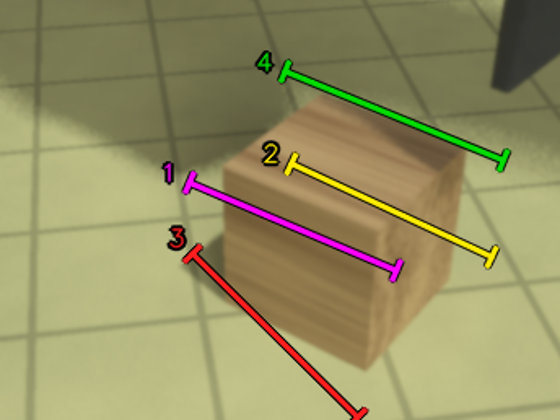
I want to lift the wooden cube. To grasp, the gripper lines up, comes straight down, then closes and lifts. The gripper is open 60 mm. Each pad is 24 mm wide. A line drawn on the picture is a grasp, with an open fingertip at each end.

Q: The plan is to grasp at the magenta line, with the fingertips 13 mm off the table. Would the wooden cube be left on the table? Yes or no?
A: Yes
